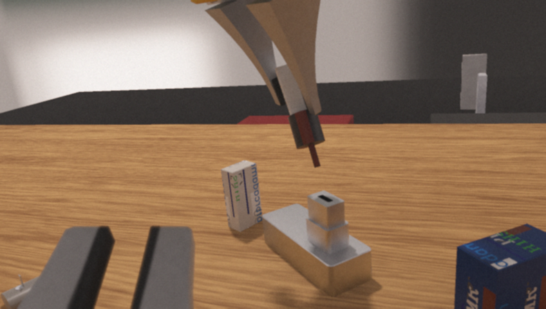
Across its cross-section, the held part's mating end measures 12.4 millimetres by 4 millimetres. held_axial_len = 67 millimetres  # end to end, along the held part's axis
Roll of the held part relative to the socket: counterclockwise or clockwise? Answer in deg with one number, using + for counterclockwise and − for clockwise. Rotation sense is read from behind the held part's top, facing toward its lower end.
-30
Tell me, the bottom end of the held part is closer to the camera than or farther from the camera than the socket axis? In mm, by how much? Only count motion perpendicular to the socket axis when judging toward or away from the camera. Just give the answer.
closer, 2 mm
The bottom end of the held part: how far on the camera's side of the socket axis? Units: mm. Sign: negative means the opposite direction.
+2
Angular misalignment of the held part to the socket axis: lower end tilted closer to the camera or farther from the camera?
closer
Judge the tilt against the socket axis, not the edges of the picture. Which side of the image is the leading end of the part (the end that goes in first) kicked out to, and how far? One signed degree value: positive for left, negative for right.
-13°
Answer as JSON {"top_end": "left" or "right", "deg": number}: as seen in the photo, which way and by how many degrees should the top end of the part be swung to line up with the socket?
{"top_end": "right", "deg": 13}
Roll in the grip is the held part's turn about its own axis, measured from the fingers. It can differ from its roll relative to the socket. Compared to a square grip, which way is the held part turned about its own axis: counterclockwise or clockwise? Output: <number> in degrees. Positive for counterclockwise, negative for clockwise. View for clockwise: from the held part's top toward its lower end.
-30
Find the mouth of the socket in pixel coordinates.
(325, 198)
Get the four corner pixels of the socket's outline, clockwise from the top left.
(316, 196), (322, 194), (333, 200), (328, 202)
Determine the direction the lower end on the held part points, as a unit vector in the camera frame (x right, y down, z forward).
[0.27, 0.96, -0.09]
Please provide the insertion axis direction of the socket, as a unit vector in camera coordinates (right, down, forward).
[0.09, 0.95, 0.31]
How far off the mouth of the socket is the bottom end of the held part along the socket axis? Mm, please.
23 mm
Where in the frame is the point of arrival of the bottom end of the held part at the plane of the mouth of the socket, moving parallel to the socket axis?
(319, 199)
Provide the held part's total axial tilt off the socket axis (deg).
25°
